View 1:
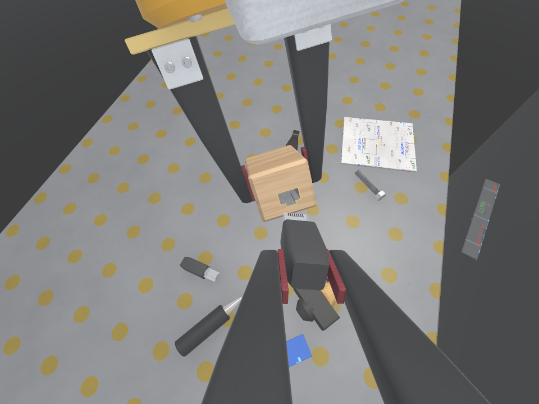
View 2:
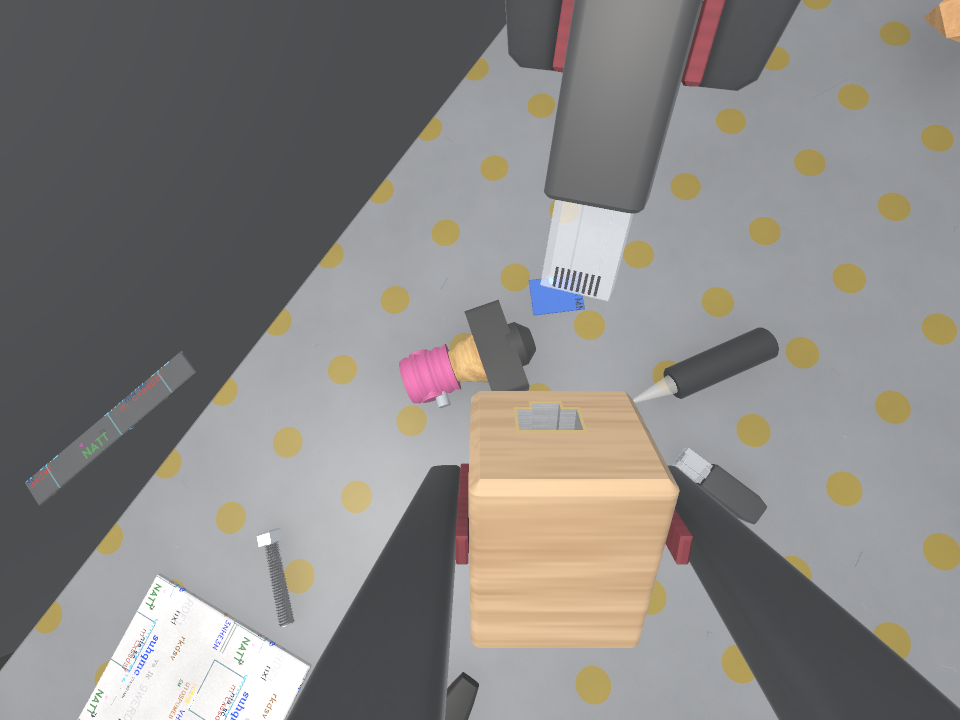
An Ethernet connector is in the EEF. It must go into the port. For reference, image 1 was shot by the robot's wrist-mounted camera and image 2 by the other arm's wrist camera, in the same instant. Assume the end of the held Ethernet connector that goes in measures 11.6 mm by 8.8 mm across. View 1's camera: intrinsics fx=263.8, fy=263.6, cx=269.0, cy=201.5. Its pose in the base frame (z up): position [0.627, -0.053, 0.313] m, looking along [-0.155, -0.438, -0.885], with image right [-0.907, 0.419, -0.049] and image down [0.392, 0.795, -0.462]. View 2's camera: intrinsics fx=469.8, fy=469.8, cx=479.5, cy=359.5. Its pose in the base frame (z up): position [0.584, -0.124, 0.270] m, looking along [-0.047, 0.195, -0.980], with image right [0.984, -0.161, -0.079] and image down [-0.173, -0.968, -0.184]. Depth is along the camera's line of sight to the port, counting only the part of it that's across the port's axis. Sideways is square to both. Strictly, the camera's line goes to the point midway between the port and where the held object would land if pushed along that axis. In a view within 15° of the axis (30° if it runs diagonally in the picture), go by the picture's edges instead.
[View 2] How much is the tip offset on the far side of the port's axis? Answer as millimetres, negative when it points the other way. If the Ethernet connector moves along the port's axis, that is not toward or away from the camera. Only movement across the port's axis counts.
1.4
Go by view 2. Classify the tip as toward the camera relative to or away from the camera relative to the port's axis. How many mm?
Away, 1.4 mm
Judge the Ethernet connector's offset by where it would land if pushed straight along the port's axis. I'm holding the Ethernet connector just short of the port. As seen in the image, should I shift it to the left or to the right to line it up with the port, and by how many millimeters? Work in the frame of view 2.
To the left, 2.9 mm
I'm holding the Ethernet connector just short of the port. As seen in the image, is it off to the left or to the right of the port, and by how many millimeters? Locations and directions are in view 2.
To the right, 2.9 mm
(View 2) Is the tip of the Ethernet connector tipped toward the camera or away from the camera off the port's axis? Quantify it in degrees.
Away, 2 degrees
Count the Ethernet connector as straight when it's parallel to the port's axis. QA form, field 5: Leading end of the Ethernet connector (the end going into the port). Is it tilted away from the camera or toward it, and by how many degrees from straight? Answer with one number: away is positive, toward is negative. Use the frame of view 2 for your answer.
2°
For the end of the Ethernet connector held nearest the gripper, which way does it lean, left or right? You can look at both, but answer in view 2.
right
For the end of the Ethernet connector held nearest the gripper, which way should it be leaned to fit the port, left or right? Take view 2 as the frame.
left
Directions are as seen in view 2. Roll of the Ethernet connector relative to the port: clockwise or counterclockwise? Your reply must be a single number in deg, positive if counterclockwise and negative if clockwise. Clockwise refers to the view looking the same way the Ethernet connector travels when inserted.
-22
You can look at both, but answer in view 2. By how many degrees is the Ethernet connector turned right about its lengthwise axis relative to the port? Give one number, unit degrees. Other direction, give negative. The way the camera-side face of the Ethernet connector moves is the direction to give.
-22
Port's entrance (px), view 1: (289, 196)
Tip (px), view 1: (294, 219)
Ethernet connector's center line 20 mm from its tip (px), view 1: (299, 238)
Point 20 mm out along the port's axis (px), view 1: (296, 210)
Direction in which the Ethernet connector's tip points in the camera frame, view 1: [-0.02, -0.35, 0.93]
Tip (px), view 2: (577, 287)
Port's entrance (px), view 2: (548, 419)
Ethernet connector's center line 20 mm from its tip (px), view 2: (604, 164)
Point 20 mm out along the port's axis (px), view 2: (556, 327)
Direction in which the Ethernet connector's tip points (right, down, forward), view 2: [-0.09, 0.85, 0.53]
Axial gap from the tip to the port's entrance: 27.2 mm
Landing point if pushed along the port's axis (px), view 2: (564, 416)
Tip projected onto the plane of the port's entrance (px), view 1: (284, 199)
